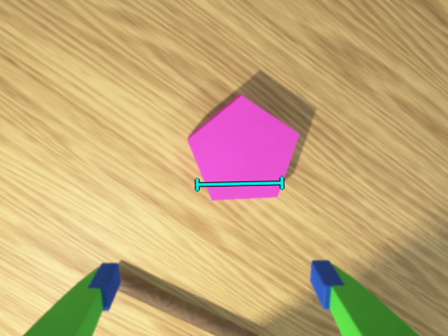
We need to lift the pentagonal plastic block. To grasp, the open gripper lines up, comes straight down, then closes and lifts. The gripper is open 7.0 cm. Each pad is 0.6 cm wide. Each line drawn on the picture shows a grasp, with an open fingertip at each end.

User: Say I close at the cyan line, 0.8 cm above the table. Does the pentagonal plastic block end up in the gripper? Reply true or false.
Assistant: true
